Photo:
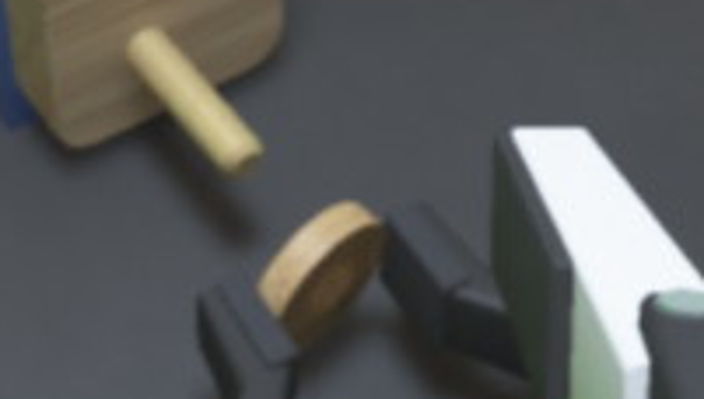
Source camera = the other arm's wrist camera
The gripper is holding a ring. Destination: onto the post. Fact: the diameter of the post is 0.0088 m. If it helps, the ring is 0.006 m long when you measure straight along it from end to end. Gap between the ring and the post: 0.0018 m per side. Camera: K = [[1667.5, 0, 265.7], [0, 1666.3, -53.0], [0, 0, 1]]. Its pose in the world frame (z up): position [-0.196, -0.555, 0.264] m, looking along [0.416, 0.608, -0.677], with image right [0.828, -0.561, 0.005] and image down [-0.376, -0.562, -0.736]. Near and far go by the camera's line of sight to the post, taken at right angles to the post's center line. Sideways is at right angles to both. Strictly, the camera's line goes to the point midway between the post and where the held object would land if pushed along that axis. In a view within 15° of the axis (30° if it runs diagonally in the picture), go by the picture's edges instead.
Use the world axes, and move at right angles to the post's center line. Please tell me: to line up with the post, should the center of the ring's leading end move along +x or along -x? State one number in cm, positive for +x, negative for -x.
0.4

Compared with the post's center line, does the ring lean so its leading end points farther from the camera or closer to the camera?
closer

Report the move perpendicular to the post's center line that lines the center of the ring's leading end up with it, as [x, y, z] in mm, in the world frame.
[3.6, 0.0, 1.3]

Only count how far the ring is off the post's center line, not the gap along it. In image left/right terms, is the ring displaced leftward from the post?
Yes

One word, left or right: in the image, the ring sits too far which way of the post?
left

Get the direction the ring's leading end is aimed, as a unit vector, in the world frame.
[-0.18, 0.98, 0.06]
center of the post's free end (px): [247, 165]
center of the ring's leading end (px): [306, 267]
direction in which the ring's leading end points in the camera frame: [-0.70, -0.53, 0.48]
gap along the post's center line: 2.4 cm
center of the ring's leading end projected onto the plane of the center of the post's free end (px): [230, 178]
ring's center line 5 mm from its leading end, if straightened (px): [323, 287]
